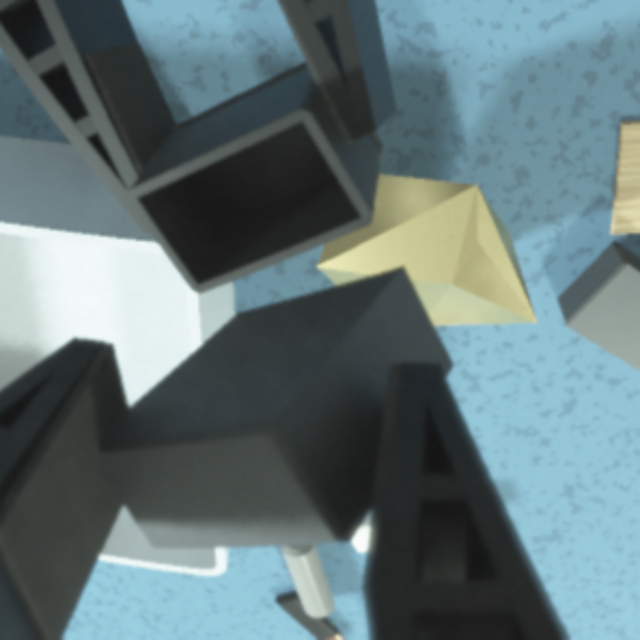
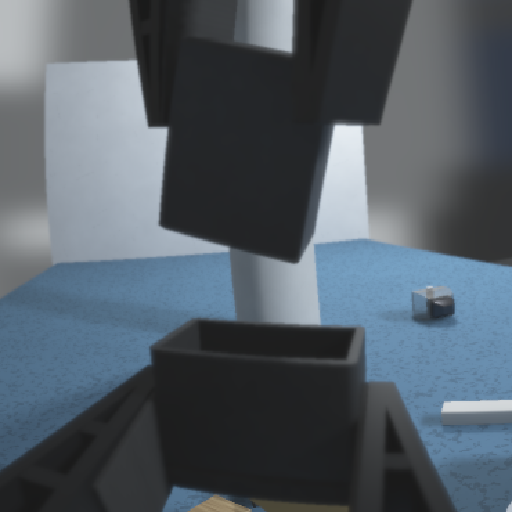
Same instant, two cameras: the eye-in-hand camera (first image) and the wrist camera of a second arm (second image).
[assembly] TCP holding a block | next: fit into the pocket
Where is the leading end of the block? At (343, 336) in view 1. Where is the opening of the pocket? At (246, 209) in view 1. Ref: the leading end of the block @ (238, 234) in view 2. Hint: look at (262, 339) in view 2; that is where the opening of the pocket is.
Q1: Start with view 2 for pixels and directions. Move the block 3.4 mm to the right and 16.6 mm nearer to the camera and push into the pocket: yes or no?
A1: No. Swing the block's rear end 8° to the left and 17° further from the camera, pivoting on its leading end. Then make that move, and slide it straight in.
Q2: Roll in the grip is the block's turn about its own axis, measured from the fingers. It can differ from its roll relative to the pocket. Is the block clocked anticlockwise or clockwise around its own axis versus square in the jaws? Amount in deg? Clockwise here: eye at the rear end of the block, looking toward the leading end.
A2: anticlockwise, 25°
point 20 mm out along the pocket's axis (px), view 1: (210, 295)
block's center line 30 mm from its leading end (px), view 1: (217, 482)
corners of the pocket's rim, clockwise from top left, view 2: (159, 346), (198, 319), (356, 328), (346, 360)
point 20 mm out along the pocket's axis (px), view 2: (258, 206)
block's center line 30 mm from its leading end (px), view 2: (264, 65)
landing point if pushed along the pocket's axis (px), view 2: (240, 312)
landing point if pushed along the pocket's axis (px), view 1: (353, 272)
